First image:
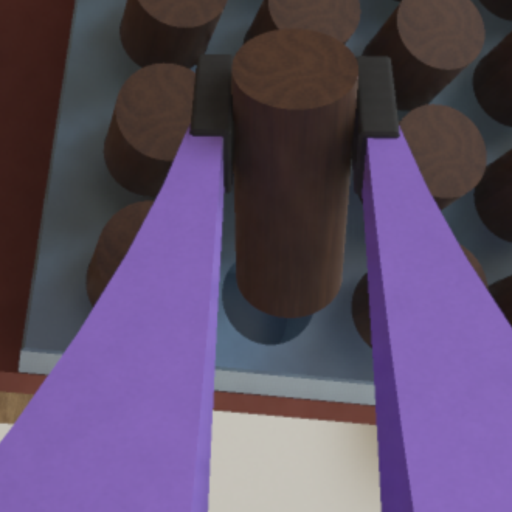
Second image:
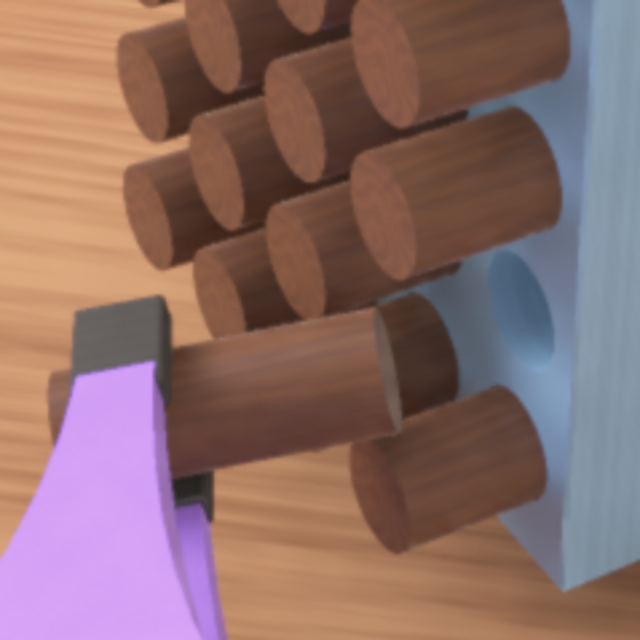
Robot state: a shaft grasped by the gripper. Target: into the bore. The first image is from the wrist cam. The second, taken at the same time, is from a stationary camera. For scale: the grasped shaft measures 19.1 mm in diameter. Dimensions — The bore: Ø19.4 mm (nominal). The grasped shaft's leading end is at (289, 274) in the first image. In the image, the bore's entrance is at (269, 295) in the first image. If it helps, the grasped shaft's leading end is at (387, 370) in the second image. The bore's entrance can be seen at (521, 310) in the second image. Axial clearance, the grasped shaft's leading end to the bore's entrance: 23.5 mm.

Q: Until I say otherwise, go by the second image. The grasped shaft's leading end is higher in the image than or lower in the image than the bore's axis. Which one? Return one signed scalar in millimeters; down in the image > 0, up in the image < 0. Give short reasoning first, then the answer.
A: Tip at (387, 370), bore at (521, 310)
Gap along the axis ≈ 23.5 mm
Pushed straight in, it lands at (522, 321)
Its miss has a component of 11.3 px down in the image
Scale that way ≈ 6.54 px/mm
Offset = 11.3 / 6.54 = 1.7 mm
Answer: 1.7
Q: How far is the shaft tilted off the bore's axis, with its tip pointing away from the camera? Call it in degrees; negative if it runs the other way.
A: -29
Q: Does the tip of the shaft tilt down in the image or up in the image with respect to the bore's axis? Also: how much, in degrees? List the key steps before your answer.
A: Tip at (387, 370)
30 mm back along its center line: (188, 409)
If it were straight, that would be at (203, 436)
The difference has a component of 30.9 px up in the image
At about 6.85 px/mm, that's 30.9 / 6.85 = 4.5 mm
Its tail end leans asin(4.5 / 30) = 9° that way, so its tip points down in the image
Answer: 9° down
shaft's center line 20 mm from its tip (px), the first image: (291, 197)
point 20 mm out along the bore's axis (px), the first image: (294, 275)
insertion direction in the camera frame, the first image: [-0.23, 0.37, 0.90]
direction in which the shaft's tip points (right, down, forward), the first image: [-0.01, 0.76, 0.64]
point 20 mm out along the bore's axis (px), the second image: (406, 351)
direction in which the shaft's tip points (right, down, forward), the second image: [0.98, -0.19, 0.04]
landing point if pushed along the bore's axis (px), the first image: (260, 298)
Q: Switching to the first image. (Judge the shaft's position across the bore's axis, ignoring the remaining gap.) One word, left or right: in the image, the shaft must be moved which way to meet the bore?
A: right
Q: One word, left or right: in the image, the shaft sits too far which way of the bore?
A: left
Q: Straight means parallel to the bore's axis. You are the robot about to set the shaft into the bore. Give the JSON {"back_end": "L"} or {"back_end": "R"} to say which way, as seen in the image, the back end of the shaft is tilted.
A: {"back_end": "L"}
